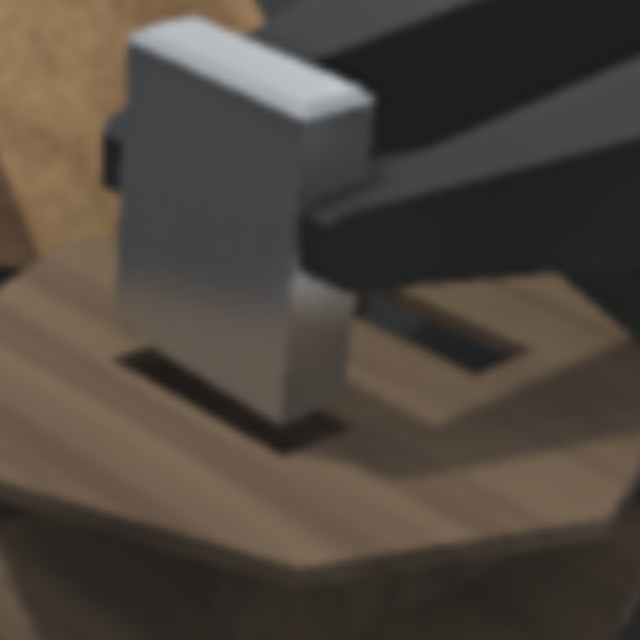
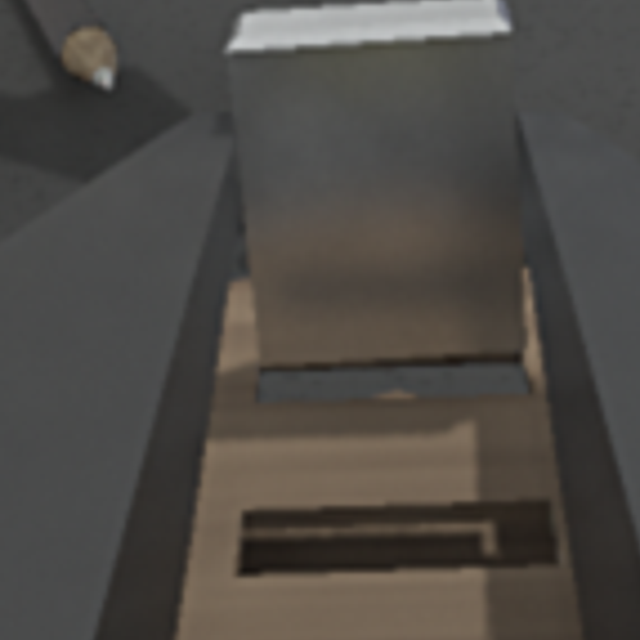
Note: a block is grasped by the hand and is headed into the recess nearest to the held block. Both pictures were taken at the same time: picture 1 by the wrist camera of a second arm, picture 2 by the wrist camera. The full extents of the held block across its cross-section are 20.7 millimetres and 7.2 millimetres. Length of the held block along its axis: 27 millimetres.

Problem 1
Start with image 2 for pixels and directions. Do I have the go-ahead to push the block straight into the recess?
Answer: Not yet. Tilt the block's top 2 deg right, pivoting on its bottom. Then push it straight in.
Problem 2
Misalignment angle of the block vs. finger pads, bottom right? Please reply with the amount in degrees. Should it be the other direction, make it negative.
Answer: 4
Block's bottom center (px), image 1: (225, 368)
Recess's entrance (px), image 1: (227, 392)
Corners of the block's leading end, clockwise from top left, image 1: (127, 332), (175, 315), (328, 405), (279, 425)
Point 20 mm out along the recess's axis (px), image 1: (237, 169)
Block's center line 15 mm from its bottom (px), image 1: (237, 203)
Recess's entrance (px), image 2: (392, 373)
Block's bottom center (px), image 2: (394, 346)
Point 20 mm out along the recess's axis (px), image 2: (383, 137)
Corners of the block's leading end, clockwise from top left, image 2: (276, 337), (511, 322), (516, 354), (272, 370)
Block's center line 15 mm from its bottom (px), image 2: (380, 170)
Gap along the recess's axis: 2.3 mm
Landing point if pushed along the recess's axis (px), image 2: (395, 371)
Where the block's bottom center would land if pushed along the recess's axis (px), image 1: (224, 392)
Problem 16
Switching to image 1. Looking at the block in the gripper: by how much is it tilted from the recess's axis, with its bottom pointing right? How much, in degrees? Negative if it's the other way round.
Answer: -1
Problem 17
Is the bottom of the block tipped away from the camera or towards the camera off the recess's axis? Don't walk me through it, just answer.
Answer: Away
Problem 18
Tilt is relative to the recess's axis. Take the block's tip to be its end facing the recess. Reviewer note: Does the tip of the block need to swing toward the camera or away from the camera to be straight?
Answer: The tip needs to swing 2° toward the camera.
